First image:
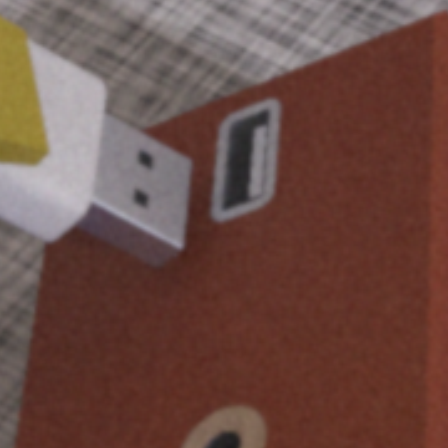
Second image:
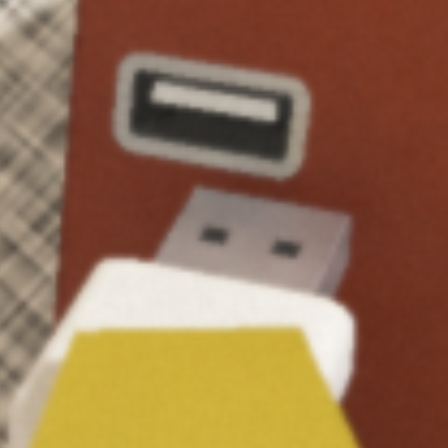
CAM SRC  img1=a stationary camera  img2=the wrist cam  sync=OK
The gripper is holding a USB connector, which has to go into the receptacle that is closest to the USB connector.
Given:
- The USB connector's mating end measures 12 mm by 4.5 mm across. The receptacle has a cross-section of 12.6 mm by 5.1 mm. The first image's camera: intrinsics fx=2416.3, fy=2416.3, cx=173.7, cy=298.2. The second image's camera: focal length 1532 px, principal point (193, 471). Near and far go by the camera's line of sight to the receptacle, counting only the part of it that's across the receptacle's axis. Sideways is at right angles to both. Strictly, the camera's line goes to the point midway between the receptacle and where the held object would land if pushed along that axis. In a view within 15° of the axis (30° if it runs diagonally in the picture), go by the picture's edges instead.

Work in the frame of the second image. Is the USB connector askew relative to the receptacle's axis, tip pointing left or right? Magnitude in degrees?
2° right
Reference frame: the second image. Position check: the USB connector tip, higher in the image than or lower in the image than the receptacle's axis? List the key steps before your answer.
Tip at (272, 224), receptacle at (209, 115)
Gap along the axis ≈ 2.0 mm
Pushed straight in, it lands at (278, 218)
Its miss has a component of 99.1 px down in the image
Scale that way ≈ 13.29 px/mm
Offset = 99.1 / 13.29 = 7.5 mm
Answer: lower
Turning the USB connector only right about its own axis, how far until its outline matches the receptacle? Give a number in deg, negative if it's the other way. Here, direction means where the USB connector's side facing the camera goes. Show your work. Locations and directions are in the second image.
Across its tip, its midline runs from (195, 210) to (350, 239)
Matched to the receptacle, that would run from (195, 210) to (350, 239)
So it's rolled about 0°
Answer: 0
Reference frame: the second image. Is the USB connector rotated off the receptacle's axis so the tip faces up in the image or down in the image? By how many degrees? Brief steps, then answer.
Tip at (272, 224)
10 mm back along its center line: (231, 302)
If it were straight, that would be at (234, 257)
The difference has a component of 48.6 px down in the image
At about 13.99 px/mm, that's 48.6 / 13.99 = 3.5 mm
Its tail end leans asin(3.5 / 10) = 20° that way, so its tip points up in the image
Answer: 20° up
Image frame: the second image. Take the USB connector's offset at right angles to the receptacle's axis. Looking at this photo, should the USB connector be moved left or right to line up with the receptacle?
It should be moved left.
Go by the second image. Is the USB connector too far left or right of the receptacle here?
right
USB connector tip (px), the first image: (175, 214)
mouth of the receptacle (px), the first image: (246, 159)
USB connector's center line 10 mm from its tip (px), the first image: (95, 171)
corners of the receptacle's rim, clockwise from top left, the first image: (229, 123), (270, 107), (263, 197), (221, 213)
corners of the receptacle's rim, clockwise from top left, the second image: (133, 67), (295, 94), (286, 163), (127, 135)
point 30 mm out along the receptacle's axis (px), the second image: (57, 198)
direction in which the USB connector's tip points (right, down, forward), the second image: [0.32, -0.66, 0.68]
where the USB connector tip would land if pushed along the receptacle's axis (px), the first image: (186, 226)
